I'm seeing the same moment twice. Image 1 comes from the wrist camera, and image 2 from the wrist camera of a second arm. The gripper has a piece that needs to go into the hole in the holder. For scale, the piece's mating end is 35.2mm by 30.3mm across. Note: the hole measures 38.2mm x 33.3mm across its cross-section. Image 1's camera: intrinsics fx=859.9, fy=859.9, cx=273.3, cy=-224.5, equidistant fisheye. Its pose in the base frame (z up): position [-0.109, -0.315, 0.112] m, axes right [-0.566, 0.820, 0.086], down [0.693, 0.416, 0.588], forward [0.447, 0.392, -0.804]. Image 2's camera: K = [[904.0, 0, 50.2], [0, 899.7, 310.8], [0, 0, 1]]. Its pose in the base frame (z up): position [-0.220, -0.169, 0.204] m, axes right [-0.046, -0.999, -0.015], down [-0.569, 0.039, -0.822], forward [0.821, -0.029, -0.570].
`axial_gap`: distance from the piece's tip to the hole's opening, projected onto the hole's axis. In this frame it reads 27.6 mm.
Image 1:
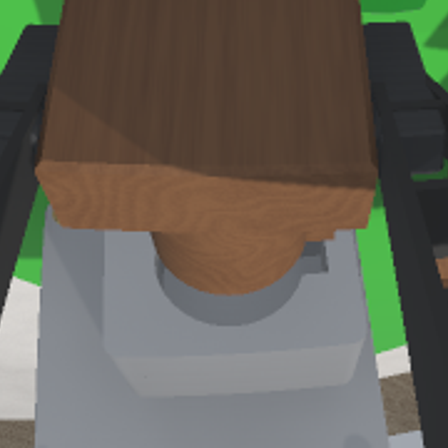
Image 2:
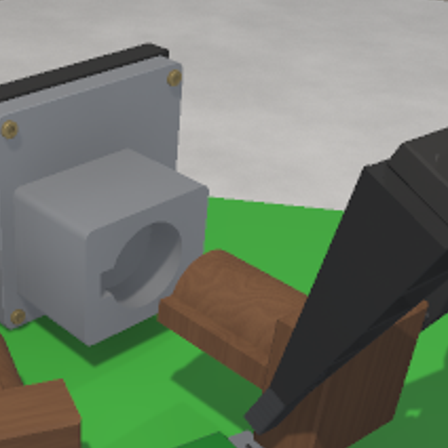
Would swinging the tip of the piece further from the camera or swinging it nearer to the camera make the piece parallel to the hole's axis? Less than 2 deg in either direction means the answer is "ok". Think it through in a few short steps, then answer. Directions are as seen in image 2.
If it were straight, the piece would be seen about 56° from end-on
It's seen about 56° from end-on
Its back end leans 56 - 56 = 0°
Final answer: ok

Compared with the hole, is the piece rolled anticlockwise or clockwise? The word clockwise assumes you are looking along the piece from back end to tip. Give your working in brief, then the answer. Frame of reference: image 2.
Across its tip, its midline runs from (197, 330) to (209, 251)
Matched to the hole, that would run from (199, 329) to (206, 252)
So it's rolled about 4° clockwise
Final answer: clockwise

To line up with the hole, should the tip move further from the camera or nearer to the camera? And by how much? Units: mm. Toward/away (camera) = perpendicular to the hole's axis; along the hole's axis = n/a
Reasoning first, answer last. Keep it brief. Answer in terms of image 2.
Image 2: tip at (203, 292), hole at (147, 265)
Image 1: tip at (229, 224), hole at (229, 258)
Let g be the gap along the axis, d the offset away from image 2's camera, and s the offset downward in image 2
s ≈ -2.1 mm
In image 2 it looks 19.8 mm out along the axis: 0.79 g + 0.61 d = 19.8
In image 1 it looks 0.9 mm across the axis (right is positive): -0.71 d + 0.7 s = 0.9
Solving: g = 27.6 mm, d = -3.3 mm
Final answer: further, 3.3 mm

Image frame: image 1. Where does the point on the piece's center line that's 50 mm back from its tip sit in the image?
(214, 89)

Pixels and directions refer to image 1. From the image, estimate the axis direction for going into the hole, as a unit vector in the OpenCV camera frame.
[0.00, 0.81, 0.59]

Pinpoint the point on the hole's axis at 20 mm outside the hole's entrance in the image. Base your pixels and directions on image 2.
(188, 290)

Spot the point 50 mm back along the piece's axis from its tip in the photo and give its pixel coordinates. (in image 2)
(327, 366)

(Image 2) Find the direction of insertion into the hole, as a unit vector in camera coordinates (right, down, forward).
[-0.61, -0.44, 0.66]

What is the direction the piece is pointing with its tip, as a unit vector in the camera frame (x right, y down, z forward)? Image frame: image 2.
[-0.61, -0.44, 0.66]

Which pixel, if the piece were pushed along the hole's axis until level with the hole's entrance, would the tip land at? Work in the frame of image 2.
(145, 257)

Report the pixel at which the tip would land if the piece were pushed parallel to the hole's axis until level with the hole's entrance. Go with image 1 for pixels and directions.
(235, 272)
